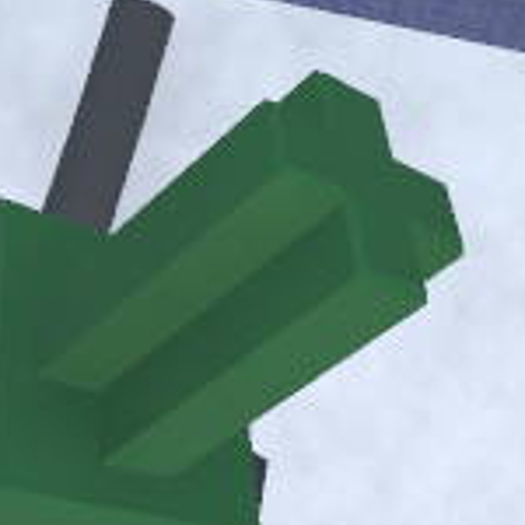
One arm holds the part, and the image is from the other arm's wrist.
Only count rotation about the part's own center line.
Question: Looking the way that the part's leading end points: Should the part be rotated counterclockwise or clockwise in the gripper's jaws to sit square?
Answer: counterclockwise
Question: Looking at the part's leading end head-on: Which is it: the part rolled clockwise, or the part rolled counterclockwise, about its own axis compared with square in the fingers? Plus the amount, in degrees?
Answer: counterclockwise, 16.6°
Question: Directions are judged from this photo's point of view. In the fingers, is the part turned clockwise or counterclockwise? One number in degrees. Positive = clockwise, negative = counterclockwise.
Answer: -16.6
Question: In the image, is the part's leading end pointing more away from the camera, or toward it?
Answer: toward
